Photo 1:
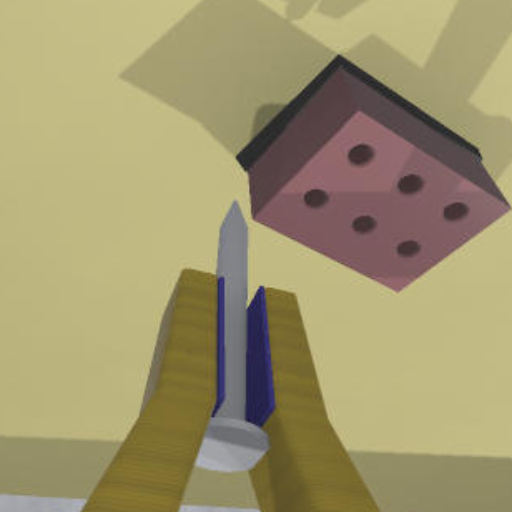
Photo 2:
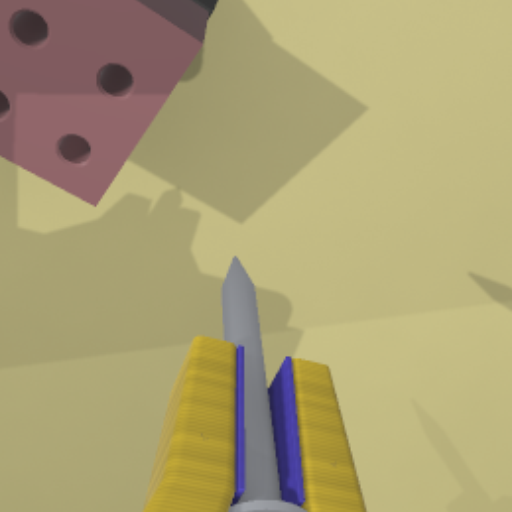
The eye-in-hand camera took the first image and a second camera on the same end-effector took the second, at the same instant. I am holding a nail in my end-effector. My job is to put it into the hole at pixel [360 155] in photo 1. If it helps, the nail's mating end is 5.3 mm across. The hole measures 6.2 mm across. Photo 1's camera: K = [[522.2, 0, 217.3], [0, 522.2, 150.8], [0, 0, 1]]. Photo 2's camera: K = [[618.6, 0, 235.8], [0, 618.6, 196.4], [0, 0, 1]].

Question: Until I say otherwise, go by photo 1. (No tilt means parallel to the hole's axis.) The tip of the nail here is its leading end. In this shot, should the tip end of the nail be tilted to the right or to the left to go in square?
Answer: It should be tilted to the left.
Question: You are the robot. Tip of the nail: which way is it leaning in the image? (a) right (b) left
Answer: a
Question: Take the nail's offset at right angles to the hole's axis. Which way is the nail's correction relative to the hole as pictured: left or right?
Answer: Right
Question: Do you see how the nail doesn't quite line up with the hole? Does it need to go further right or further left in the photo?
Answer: It needs to go further right.
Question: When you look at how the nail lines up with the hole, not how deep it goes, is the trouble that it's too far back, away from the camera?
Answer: No
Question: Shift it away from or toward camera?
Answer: Away
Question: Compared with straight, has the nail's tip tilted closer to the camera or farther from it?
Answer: Farther from the camera.
